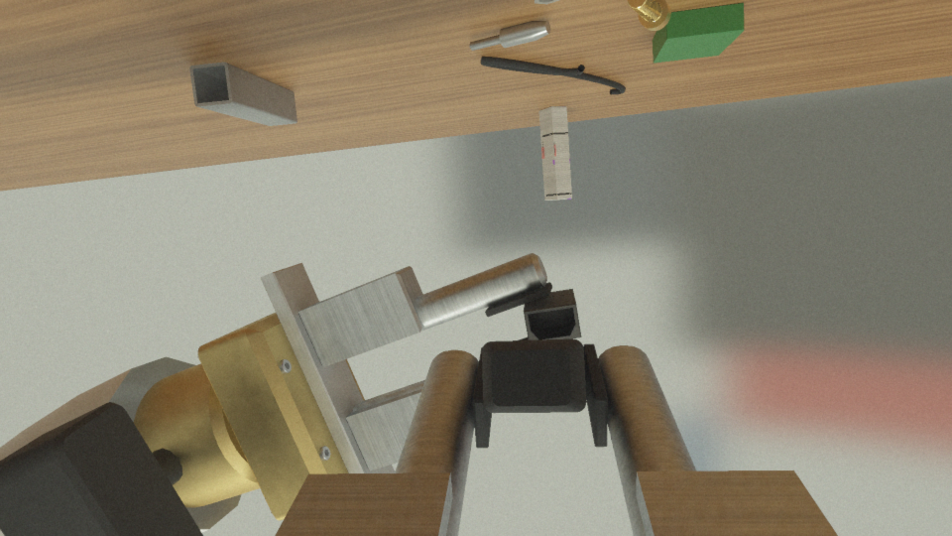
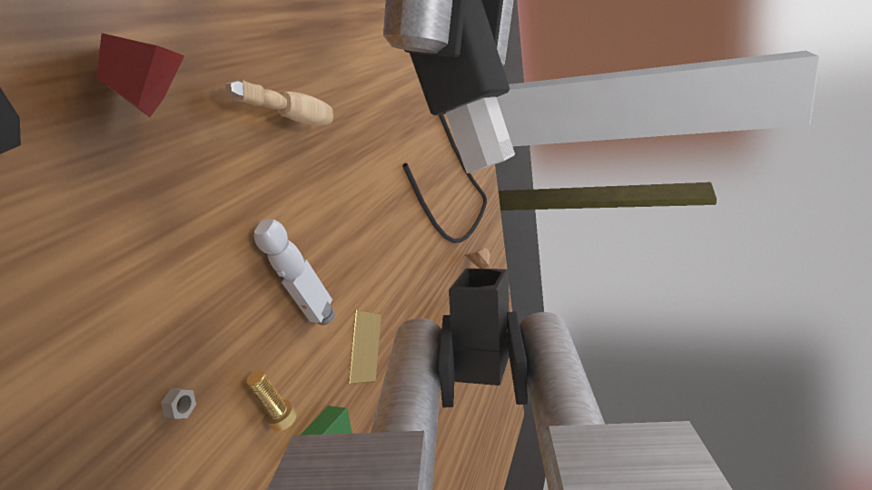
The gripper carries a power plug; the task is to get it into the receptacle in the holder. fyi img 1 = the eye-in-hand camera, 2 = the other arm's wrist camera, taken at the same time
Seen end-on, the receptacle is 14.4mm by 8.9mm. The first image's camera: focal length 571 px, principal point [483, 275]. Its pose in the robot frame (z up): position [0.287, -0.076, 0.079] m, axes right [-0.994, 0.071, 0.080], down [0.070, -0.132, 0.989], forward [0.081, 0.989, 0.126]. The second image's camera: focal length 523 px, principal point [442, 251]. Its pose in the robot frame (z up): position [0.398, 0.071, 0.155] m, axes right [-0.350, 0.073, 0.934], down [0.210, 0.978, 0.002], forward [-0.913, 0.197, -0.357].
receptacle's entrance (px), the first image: [552, 324]
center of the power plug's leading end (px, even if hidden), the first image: [546, 367]
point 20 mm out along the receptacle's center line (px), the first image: [553, 342]
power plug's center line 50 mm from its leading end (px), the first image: [531, 376]
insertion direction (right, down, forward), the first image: [0.11, -0.17, 0.98]
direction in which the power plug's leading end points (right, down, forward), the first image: [0.16, 0.12, 0.98]
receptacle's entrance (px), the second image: [479, 277]
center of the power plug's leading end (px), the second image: [493, 163]
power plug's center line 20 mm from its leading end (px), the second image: [463, 74]
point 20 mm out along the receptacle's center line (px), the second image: [477, 195]
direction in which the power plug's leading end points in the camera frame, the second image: [0.34, 0.93, 0.16]
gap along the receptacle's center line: 27 mm
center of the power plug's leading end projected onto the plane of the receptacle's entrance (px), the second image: [496, 281]
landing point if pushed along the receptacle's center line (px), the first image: [546, 338]
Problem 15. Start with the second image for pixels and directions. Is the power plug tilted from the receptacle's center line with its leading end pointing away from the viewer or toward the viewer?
toward
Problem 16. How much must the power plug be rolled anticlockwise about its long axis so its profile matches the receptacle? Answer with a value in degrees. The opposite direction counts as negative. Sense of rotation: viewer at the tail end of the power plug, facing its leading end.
+6
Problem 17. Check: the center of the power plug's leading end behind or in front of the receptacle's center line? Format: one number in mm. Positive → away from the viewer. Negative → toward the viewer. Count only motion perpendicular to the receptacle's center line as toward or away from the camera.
-3
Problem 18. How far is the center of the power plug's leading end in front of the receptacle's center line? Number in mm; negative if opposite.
+3
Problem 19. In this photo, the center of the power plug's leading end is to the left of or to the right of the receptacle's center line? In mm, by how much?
right, 4 mm
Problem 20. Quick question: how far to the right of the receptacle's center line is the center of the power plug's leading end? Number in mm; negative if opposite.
+4
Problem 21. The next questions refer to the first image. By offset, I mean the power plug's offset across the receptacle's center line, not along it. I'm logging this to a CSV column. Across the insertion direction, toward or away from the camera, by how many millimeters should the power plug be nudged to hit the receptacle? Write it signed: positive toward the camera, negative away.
5
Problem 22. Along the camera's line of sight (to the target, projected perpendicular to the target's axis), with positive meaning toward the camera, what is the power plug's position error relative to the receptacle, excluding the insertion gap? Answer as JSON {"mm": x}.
{"mm": -5}
